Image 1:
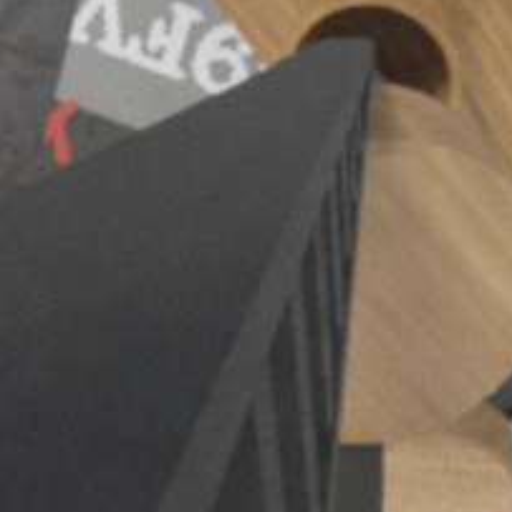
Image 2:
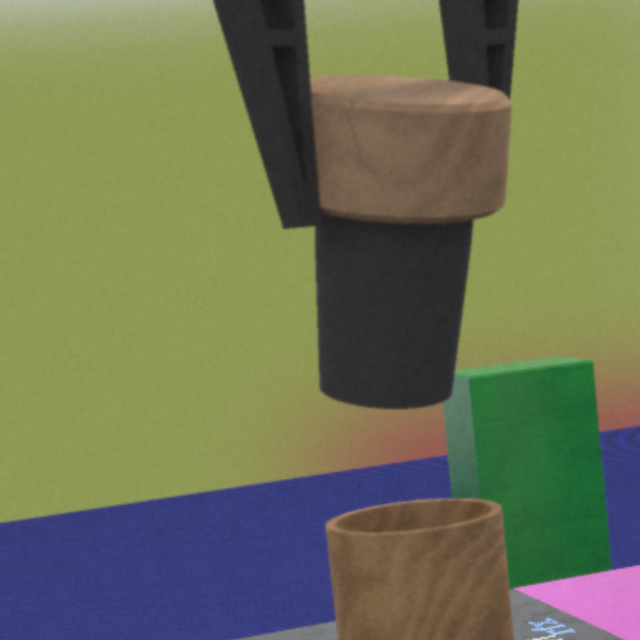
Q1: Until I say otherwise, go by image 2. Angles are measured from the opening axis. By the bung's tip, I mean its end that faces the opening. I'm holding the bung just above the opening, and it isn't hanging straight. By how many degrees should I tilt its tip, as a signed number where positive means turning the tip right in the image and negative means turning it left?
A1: 8°

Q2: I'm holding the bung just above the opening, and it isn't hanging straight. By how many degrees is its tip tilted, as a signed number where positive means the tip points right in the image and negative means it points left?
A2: -8°

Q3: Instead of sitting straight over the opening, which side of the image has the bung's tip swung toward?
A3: Left

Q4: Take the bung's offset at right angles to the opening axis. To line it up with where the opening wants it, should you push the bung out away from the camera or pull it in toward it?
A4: Pull in

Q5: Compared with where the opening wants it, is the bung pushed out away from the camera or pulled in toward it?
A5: Pushed out

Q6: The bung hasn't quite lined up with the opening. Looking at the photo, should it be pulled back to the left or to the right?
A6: It should be pulled back to the right.

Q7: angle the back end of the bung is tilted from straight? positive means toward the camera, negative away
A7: +11°

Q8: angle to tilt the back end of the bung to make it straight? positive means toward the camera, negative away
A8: -11°
